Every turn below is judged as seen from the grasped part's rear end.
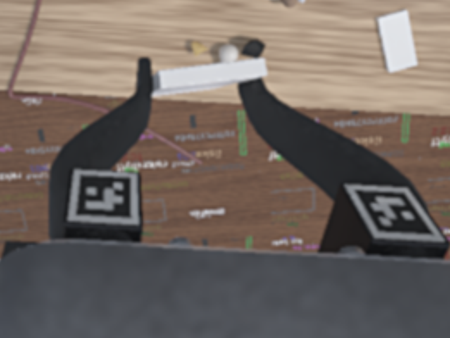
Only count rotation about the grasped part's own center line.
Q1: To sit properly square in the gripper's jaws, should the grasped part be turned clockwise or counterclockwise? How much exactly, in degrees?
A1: clockwise, 10.0 deg
